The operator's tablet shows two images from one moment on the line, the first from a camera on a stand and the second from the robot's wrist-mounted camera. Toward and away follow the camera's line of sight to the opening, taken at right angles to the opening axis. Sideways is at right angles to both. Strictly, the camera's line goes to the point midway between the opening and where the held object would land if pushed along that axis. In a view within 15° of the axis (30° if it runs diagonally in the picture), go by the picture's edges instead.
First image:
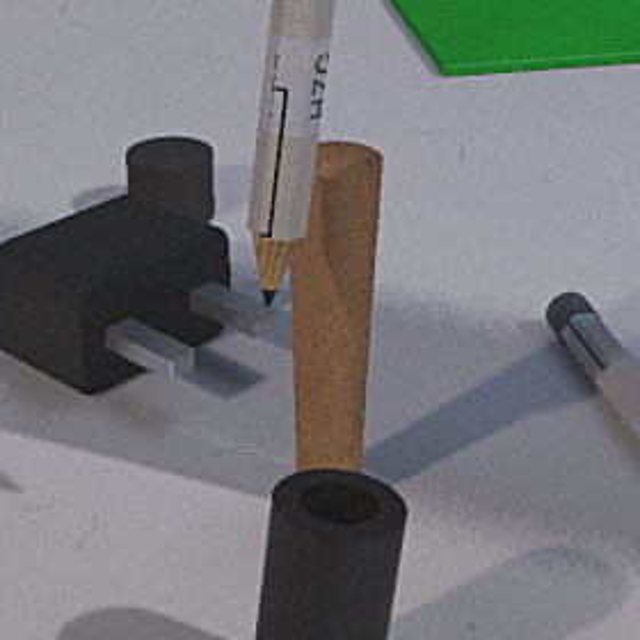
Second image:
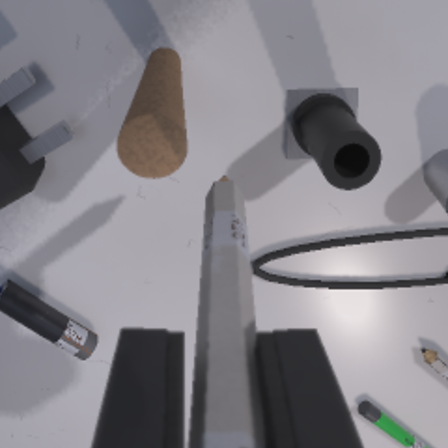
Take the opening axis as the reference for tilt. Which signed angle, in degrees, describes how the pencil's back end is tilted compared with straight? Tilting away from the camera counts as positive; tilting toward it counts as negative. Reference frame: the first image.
+3°
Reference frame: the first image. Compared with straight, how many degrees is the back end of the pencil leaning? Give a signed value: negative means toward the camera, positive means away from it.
+3°
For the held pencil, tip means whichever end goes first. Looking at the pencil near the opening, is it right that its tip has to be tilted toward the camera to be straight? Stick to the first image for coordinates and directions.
No
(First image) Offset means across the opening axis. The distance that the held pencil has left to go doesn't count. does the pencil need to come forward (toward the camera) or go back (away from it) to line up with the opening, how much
forward, 35 mm
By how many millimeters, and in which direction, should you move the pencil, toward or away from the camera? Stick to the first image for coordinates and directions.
35 mm toward the camera
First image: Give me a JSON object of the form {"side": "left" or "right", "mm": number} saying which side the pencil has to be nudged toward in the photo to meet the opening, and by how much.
{"side": "right", "mm": 14}
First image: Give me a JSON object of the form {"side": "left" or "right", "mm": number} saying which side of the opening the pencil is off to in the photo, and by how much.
{"side": "left", "mm": 14}
